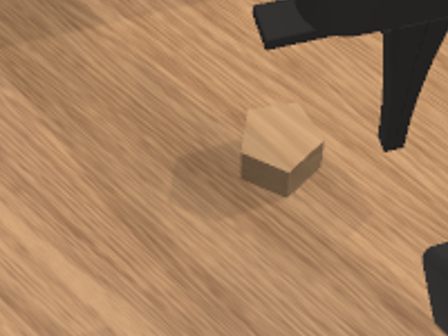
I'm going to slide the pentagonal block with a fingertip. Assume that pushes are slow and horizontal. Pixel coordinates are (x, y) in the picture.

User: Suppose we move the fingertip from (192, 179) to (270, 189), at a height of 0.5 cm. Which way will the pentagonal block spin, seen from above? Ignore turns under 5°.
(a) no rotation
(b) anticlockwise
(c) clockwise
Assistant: b
